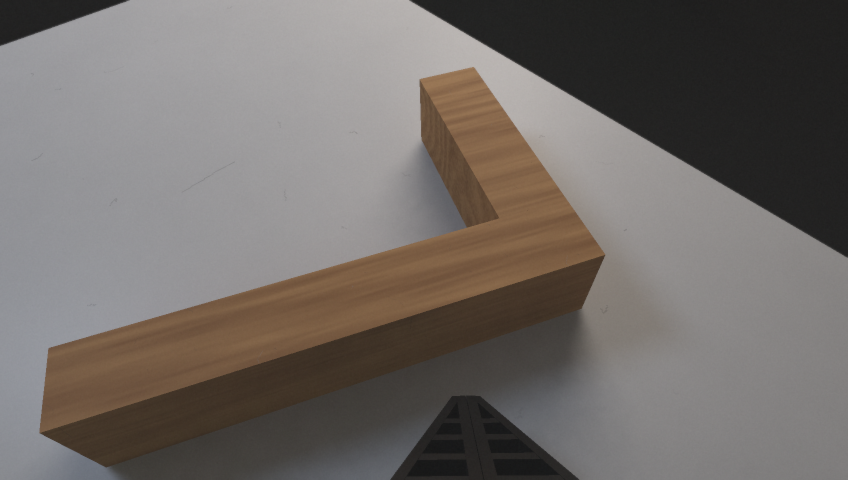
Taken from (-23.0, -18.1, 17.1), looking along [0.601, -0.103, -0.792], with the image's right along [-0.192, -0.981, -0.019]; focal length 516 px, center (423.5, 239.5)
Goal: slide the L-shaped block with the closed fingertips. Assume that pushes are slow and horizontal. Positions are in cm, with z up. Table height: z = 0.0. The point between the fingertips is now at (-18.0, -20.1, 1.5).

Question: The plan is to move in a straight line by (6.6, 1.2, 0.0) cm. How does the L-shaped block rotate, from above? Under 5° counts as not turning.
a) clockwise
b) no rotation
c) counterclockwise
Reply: b
